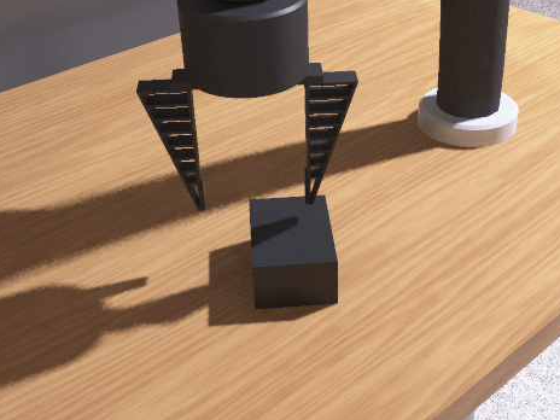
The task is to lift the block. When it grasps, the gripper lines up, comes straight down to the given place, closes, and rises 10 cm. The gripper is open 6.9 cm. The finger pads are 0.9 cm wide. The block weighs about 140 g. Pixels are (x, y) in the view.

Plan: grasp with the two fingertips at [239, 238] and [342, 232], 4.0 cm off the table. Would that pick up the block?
No.
